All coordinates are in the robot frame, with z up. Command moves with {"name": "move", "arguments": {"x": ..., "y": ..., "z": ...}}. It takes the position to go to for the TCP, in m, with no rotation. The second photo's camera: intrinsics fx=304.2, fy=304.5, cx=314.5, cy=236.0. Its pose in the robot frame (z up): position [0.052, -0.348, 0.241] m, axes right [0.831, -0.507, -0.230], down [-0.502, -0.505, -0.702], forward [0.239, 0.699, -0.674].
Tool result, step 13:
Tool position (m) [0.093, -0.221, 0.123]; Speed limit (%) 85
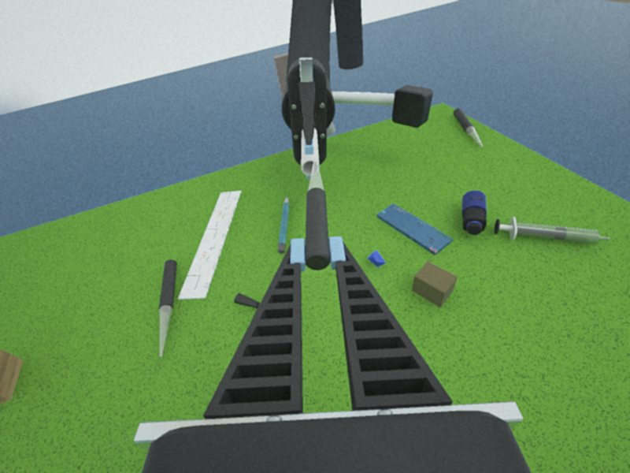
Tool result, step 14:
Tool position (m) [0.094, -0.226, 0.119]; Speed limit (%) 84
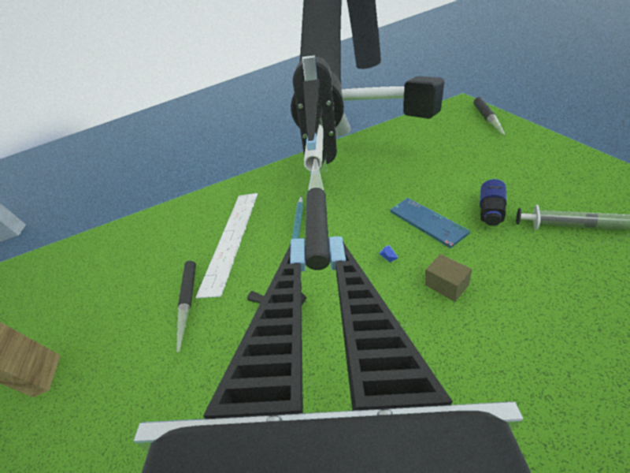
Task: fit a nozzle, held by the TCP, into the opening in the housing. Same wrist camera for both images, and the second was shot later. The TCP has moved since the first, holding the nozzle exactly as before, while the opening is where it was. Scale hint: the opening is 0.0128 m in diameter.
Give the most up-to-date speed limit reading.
84%
